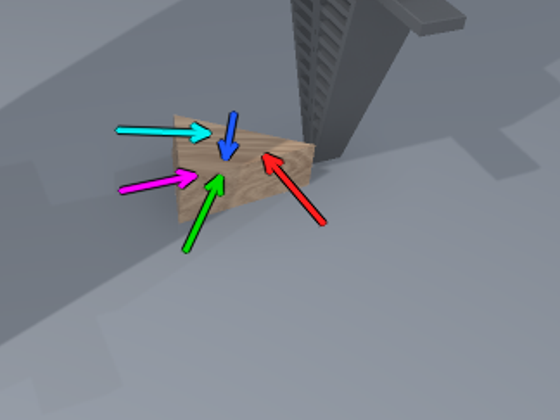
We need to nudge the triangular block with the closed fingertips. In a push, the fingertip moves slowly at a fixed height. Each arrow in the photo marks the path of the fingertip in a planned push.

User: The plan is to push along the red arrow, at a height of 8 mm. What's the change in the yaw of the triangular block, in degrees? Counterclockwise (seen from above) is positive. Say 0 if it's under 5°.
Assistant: 40
